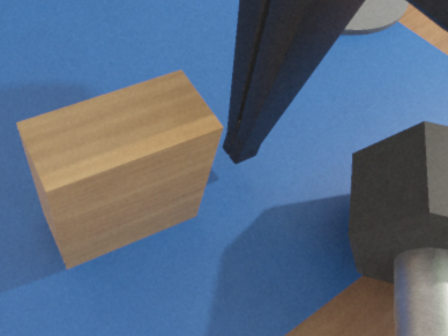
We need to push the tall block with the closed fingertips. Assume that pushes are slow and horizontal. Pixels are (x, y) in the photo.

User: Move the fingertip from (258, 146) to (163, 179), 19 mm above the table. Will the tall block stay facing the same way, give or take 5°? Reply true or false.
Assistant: true
